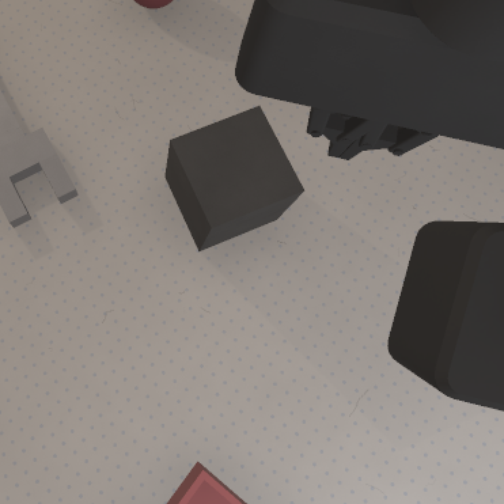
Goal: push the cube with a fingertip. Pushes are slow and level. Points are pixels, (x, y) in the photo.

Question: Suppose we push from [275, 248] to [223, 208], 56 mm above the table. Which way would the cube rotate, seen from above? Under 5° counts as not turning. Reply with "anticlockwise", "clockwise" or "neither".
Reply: clockwise
